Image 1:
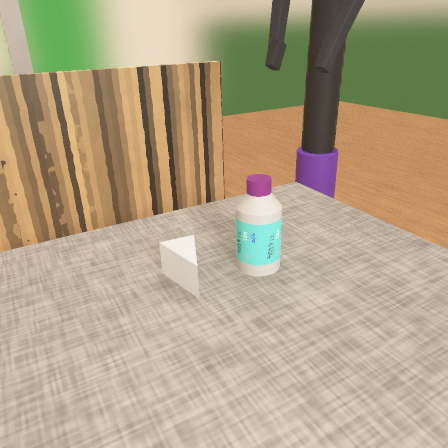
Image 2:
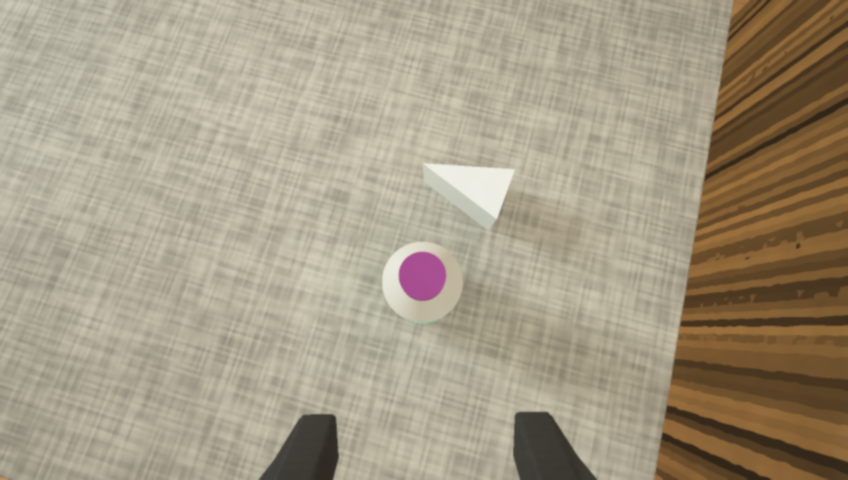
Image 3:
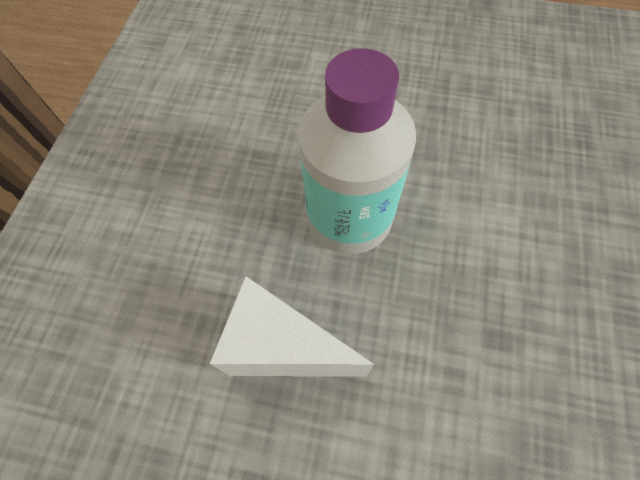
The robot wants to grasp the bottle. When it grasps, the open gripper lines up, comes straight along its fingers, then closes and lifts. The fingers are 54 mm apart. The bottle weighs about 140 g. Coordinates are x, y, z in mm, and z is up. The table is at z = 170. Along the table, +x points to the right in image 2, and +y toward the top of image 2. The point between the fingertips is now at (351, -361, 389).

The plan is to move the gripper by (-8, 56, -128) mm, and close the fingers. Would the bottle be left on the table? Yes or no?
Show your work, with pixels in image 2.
Open fingertips: (368, 291) and (454, 290)
Their height above the table: 91 mm
Way in: clear.
The fingers overlap it by 21 mm from their tips.
Width at the pads: 27 mm
Once gripped, the pads press on it about 10° from head-on.
Weight: about 140 g
Center of mass: (422, 285)
The pads can hold that.
Answer: No

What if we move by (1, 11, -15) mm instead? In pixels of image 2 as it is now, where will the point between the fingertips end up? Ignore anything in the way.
(429, 392)

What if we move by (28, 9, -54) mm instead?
(489, 383)

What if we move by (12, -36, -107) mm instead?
(447, 459)

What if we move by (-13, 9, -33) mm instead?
(392, 391)

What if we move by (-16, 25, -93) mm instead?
(395, 343)
